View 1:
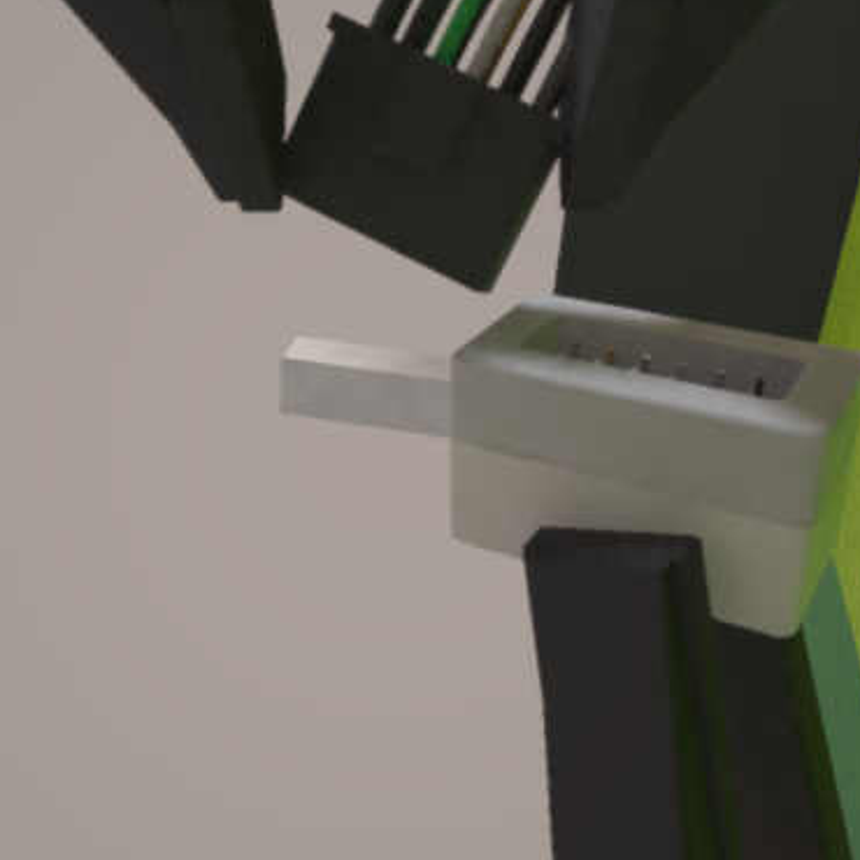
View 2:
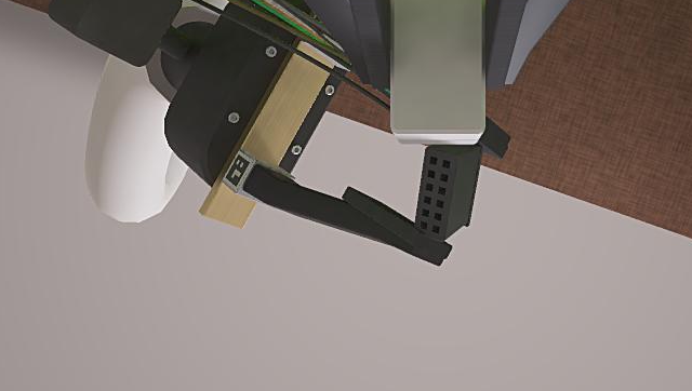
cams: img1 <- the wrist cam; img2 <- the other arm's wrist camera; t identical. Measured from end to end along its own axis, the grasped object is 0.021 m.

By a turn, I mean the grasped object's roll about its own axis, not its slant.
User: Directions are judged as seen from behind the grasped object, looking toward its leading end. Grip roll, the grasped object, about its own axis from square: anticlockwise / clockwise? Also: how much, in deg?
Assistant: Clockwise, 12°
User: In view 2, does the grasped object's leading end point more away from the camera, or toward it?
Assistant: Toward
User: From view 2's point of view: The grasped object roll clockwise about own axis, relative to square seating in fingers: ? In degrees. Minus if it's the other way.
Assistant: -12
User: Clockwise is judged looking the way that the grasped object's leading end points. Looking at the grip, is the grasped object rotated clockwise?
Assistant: Yes
